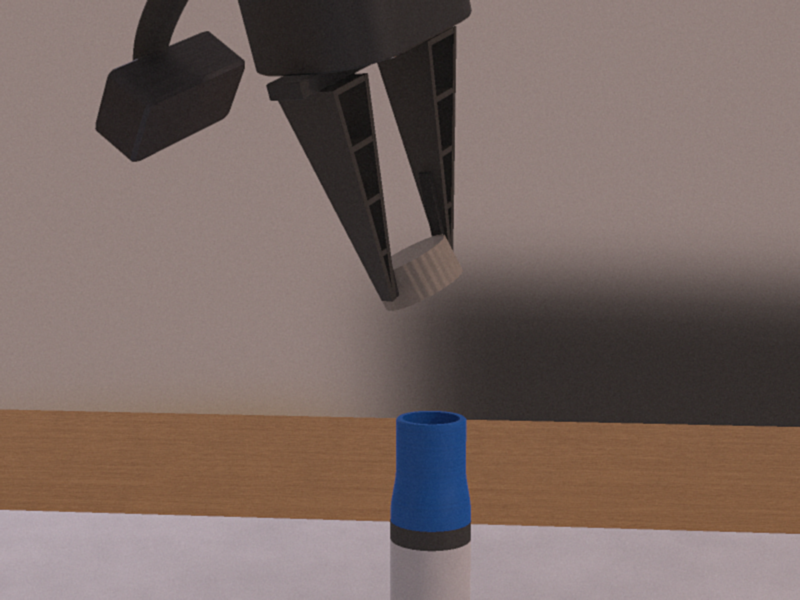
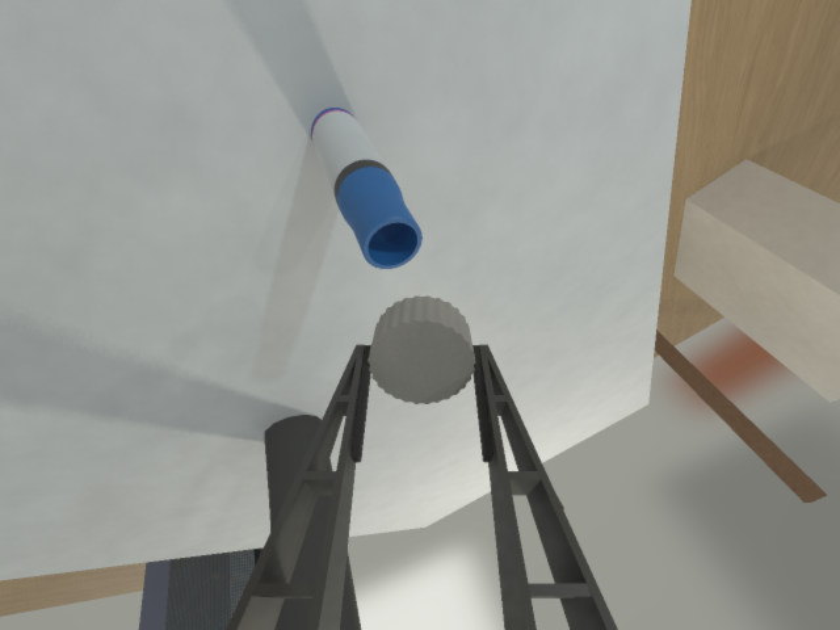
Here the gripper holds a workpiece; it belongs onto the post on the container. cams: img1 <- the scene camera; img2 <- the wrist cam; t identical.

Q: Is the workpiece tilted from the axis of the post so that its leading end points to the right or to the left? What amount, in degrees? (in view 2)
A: right, 14 deg
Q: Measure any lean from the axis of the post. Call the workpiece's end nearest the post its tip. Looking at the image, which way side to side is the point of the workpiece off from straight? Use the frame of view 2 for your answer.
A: Right
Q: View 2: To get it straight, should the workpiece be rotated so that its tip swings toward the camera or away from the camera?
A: Toward the camera
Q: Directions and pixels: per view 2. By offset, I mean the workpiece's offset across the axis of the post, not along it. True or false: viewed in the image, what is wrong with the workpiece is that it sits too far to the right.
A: False
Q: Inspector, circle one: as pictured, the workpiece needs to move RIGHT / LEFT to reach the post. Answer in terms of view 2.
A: Right
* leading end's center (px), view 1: (424, 289)
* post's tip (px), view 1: (431, 417)
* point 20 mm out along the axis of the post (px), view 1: (431, 367)
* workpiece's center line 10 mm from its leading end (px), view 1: (412, 266)
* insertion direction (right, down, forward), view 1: [0.00, 0.99, 0.12]
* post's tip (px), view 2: (393, 245)
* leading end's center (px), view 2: (422, 337)
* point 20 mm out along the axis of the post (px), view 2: (408, 274)
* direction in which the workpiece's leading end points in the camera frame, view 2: [0.02, -0.52, 0.86]
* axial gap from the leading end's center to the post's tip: 51.0 mm
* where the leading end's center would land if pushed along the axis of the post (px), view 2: (380, 249)
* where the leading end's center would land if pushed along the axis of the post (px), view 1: (423, 420)
